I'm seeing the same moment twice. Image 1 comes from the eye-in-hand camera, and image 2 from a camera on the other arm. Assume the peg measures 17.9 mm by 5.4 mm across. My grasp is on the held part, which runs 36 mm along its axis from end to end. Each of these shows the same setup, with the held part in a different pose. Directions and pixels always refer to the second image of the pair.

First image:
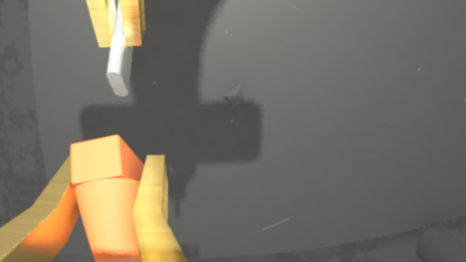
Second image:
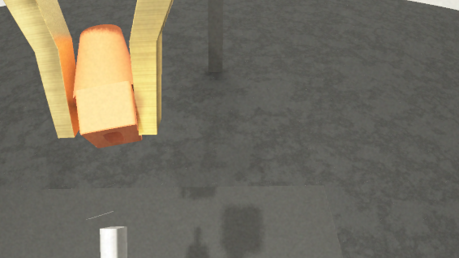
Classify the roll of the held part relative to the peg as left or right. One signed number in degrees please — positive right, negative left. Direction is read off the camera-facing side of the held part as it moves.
6.5

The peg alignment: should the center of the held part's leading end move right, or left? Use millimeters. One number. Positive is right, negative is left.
0.0

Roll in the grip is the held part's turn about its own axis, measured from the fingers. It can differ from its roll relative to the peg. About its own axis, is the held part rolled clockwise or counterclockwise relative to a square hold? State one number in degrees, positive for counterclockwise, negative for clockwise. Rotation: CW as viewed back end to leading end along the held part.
6.7

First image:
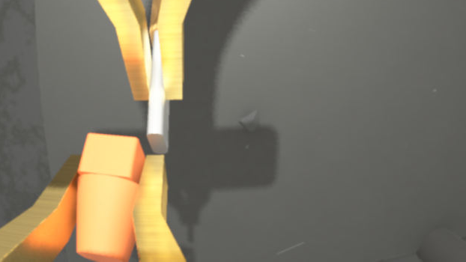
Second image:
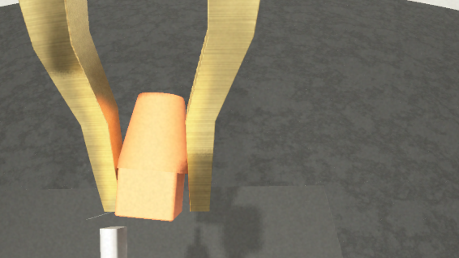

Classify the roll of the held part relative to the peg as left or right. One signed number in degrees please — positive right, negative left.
-0.1

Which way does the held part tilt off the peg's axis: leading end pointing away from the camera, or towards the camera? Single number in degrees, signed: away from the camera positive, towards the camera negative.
5.8

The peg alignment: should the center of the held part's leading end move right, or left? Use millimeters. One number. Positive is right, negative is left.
-11.9

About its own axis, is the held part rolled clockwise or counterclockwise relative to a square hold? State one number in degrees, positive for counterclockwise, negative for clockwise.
-0.2

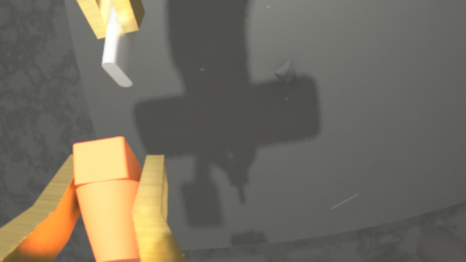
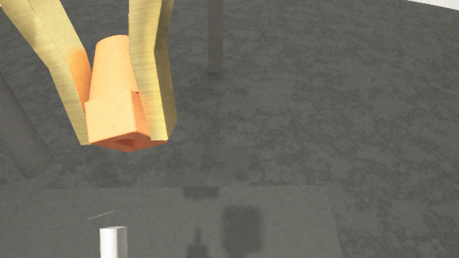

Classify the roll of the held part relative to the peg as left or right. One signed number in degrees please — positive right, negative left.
-13.1

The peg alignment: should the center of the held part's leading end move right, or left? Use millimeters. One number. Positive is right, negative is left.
-5.5

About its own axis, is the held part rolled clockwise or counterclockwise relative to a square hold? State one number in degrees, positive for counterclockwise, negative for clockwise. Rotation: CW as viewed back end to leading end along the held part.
0.2

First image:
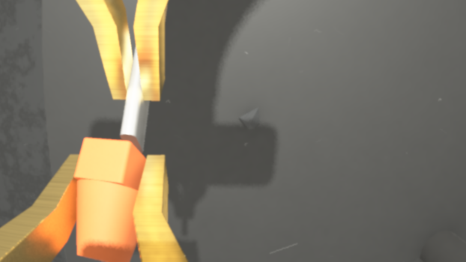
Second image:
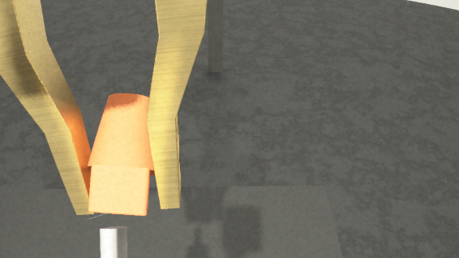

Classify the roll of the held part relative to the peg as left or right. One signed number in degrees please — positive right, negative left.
9.2

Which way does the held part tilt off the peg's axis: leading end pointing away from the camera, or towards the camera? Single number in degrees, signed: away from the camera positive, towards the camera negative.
1.1

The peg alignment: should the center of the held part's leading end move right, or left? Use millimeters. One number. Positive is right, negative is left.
-2.2

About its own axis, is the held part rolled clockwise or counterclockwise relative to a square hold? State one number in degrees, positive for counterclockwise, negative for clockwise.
9.2

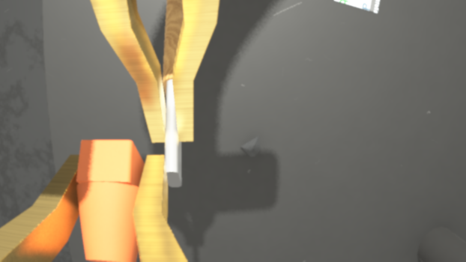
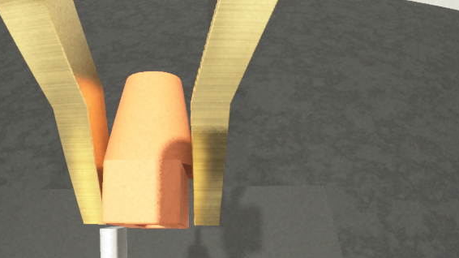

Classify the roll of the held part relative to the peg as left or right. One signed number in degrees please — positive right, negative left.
-0.5

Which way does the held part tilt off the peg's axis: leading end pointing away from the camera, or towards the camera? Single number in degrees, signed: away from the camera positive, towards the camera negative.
-4.5

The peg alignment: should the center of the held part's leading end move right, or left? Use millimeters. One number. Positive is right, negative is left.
-10.1

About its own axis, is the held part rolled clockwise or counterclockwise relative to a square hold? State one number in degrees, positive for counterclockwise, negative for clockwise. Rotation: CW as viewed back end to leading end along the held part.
0.0
